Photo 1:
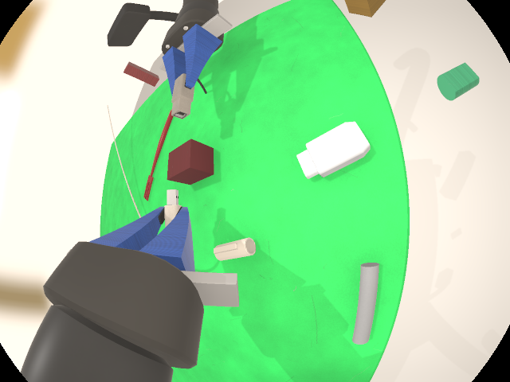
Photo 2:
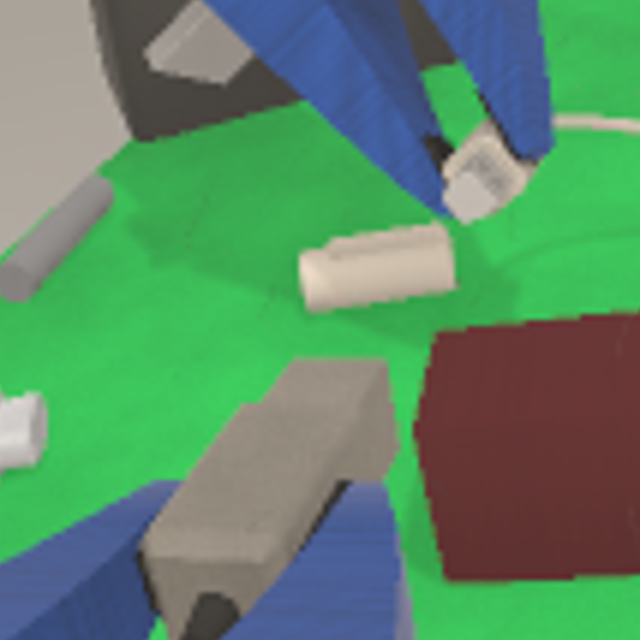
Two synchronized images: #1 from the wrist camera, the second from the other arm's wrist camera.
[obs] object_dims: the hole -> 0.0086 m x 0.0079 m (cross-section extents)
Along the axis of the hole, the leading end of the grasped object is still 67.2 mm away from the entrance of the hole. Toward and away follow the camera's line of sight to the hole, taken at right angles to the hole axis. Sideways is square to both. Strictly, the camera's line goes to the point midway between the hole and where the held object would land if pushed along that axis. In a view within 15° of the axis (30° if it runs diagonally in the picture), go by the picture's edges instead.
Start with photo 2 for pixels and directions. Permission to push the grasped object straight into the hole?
No. Twist the grasped object 38° anticlockwise, as seen from its tail end. Move the grasped object 2 mm to the right and 3 mm further from the camera. Then slide it straight in.
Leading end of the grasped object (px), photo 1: (172, 190)
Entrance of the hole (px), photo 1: (180, 114)
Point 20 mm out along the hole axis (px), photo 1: (178, 135)
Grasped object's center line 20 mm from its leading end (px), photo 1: (173, 215)
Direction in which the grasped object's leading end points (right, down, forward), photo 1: [-0.05, -1.00, 0.08]
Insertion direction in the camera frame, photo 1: [-0.05, -1.00, 0.08]
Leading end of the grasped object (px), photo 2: (467, 199)
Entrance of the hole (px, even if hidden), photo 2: (346, 404)
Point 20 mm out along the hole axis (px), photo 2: (390, 337)
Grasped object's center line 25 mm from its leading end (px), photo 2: (499, 155)
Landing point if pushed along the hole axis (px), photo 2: (342, 378)
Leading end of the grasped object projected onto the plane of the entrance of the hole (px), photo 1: (177, 113)
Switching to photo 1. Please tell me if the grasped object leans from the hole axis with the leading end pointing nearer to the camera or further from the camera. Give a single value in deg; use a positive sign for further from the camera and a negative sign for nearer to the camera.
0
